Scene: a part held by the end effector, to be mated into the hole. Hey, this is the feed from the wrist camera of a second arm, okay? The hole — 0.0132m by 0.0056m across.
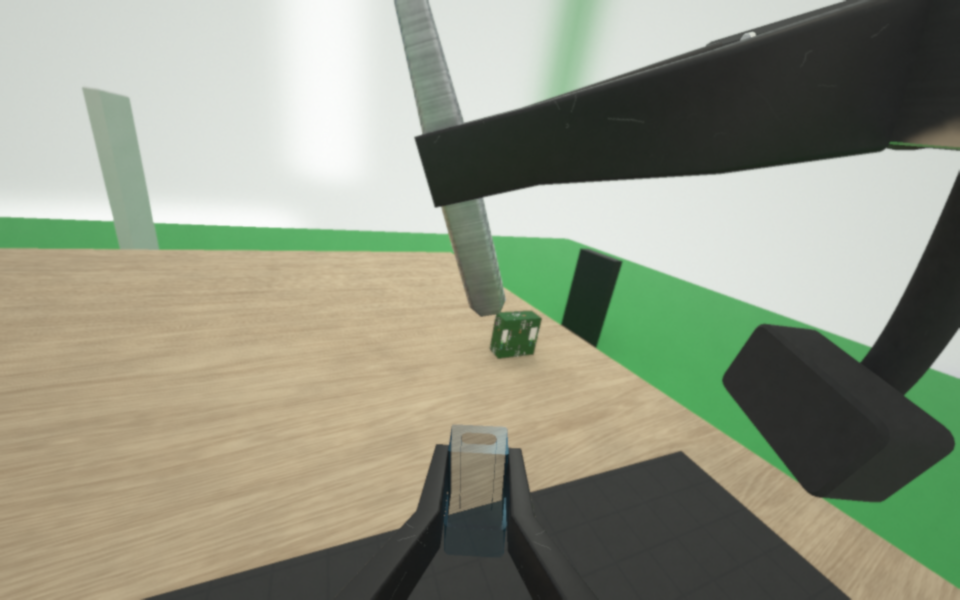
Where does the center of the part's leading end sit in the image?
(490, 313)

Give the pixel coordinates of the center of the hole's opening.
(478, 438)

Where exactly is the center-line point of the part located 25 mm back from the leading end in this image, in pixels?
(471, 240)

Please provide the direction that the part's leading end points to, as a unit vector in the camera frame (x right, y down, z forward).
[0.23, 0.86, 0.47]

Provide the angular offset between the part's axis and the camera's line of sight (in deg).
59.7

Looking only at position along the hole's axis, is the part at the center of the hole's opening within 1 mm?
no

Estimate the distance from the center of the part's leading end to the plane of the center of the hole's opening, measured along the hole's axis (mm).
48.9

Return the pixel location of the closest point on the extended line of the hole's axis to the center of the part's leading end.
(484, 316)

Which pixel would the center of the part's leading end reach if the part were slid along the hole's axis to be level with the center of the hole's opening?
(483, 433)

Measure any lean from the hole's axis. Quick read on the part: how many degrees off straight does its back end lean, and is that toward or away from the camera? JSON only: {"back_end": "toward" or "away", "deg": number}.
{"back_end": "toward", "deg": 8.0}

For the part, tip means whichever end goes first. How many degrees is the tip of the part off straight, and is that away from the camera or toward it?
8.0°, away from the camera

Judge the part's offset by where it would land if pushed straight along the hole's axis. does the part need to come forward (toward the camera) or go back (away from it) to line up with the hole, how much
forward, 2.7 mm

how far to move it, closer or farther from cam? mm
closer, 2.7 mm

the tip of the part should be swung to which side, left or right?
left

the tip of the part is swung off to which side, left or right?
right

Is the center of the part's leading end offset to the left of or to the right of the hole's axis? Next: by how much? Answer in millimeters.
1.8 mm right

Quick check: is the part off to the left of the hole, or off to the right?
It's off to the right.

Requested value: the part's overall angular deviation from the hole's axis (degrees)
16.8
